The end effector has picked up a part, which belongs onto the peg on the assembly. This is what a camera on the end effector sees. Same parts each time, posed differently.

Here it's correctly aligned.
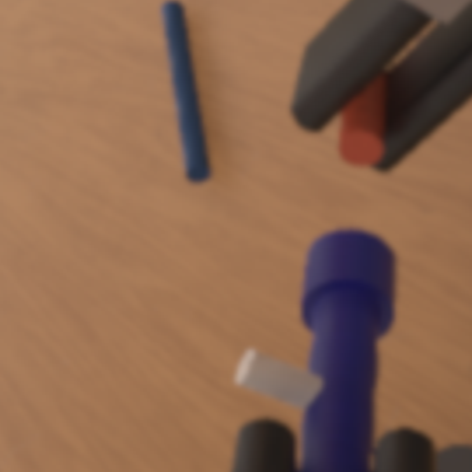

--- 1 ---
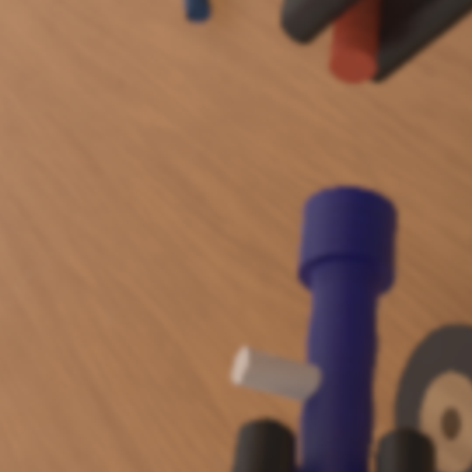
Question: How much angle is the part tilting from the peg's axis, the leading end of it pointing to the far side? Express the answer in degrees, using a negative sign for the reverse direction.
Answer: -7
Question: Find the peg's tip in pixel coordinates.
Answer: (352, 67)
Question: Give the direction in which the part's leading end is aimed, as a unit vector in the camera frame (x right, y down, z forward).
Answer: [0.05, -0.81, 0.58]

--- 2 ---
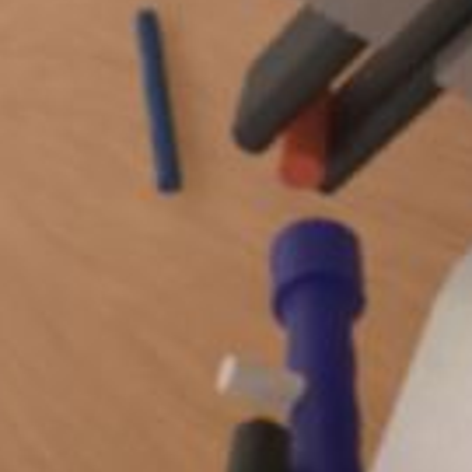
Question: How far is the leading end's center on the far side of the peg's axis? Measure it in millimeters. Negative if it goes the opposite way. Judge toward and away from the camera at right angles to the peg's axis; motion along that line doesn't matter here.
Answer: -3.3
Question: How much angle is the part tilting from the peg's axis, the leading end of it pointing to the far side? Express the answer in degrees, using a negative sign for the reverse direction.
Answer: -3
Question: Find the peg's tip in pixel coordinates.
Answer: (299, 173)
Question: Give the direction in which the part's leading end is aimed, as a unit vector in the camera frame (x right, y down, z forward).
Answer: [-0.06, -0.65, 0.76]

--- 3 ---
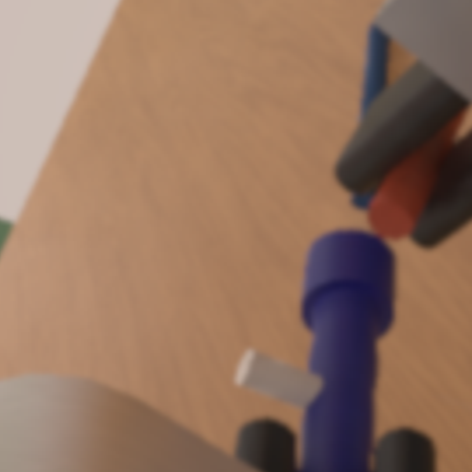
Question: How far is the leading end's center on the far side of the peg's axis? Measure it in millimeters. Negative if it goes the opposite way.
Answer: 0.8
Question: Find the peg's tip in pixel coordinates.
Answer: (389, 221)
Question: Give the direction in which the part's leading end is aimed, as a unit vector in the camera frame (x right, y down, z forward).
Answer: [0.05, -0.60, 0.79]

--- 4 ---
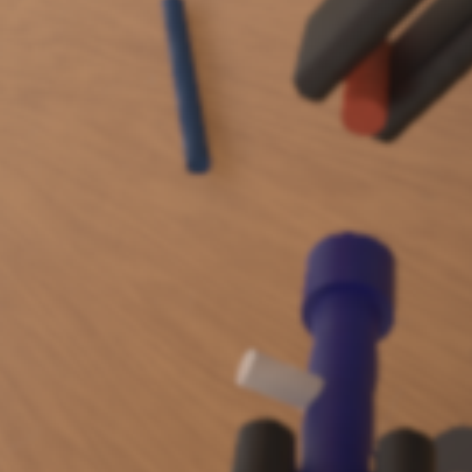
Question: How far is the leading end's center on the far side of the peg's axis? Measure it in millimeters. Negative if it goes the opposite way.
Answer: 5.2
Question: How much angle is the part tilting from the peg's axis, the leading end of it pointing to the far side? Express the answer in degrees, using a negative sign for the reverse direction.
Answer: 1
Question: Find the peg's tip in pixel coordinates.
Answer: (363, 118)
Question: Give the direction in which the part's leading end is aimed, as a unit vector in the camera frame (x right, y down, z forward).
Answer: [0.05, -0.59, 0.81]

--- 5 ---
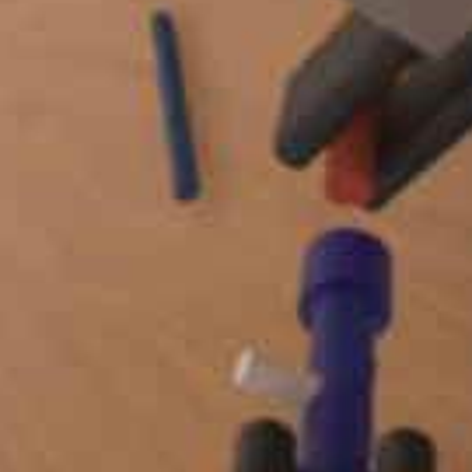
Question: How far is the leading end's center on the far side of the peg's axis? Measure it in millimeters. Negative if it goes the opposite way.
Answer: 3.3
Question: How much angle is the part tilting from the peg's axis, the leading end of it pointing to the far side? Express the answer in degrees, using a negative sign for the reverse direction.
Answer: 0
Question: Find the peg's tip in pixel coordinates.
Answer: (346, 189)
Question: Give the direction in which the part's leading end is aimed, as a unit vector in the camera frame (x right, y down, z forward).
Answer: [0.04, -0.61, 0.79]

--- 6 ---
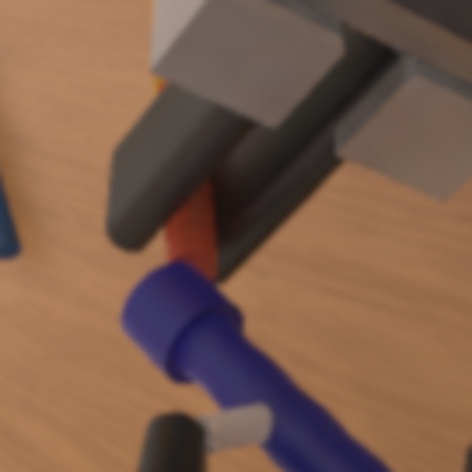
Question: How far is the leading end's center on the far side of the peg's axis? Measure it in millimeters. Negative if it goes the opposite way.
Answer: 1.0
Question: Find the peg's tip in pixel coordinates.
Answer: (191, 270)
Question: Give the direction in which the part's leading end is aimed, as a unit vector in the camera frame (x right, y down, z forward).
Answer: [-0.66, -0.48, 0.58]

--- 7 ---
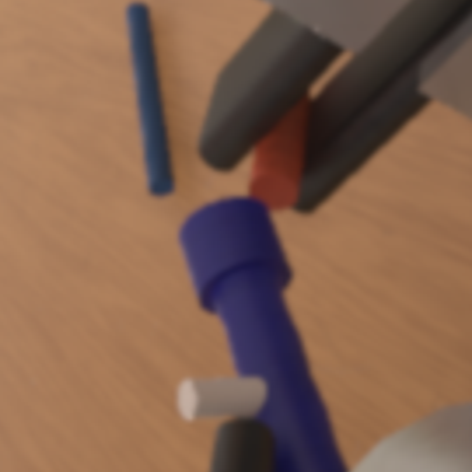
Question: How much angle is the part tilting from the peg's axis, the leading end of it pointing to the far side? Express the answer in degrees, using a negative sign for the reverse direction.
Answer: -11
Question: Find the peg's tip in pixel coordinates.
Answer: (272, 192)
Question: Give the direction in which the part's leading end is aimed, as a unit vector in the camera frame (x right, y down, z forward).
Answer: [-0.33, -0.76, 0.56]
